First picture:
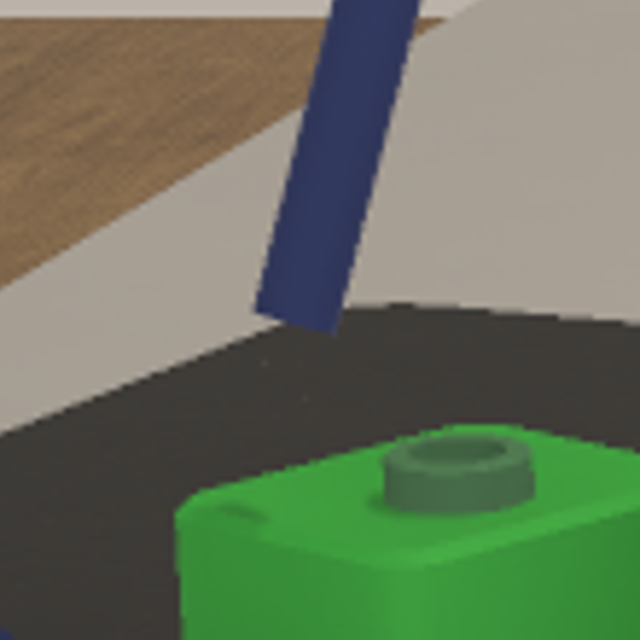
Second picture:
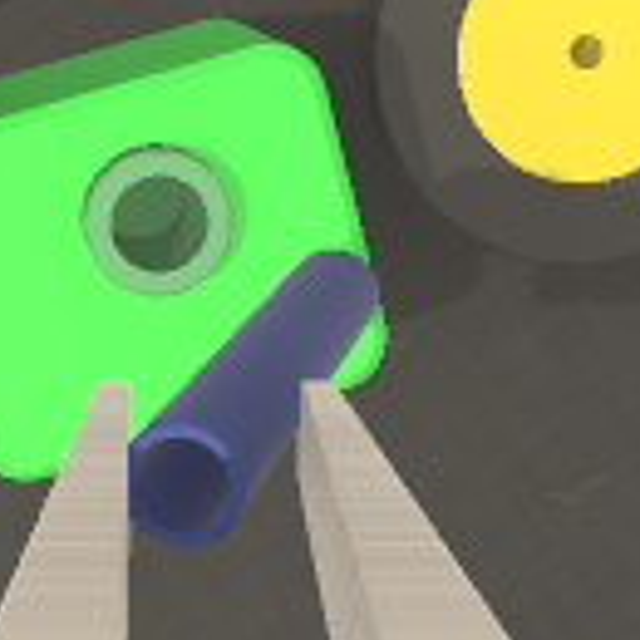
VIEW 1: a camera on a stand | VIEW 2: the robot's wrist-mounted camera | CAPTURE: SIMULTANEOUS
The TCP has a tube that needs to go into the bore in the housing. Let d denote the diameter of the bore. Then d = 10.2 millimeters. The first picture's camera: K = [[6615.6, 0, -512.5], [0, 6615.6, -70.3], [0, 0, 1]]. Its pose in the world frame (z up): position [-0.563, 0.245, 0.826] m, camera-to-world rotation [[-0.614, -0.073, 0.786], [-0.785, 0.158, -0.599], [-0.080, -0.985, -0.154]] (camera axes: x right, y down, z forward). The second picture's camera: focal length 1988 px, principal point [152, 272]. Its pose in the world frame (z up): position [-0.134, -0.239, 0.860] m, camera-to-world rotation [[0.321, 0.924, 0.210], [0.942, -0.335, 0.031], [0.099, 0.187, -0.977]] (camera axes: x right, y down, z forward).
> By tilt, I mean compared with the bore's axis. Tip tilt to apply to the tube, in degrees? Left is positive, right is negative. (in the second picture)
+20°
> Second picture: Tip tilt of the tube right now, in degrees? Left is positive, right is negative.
-20°
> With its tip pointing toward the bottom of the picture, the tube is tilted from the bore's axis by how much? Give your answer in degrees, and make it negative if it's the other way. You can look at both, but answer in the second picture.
-1
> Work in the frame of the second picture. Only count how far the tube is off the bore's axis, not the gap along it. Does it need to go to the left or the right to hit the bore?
left
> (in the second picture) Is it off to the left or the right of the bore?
right
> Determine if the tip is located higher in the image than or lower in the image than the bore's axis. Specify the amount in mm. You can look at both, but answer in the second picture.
Lower, 4 mm
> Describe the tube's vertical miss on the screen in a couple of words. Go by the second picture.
Too far down
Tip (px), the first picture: [294, 322]
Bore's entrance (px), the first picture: [457, 450]
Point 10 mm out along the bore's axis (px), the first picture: [451, 355]
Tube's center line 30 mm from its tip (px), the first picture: [367, 38]
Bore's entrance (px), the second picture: [159, 224]
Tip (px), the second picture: [334, 293]
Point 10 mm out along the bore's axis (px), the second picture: [170, 241]
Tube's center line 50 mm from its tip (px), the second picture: [218, 437]
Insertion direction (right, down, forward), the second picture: [-0.10, -0.19, 0.98]
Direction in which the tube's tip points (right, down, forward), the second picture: [0.25, -0.20, 0.95]
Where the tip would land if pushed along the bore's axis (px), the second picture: [306, 264]
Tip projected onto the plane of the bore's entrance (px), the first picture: [302, 464]
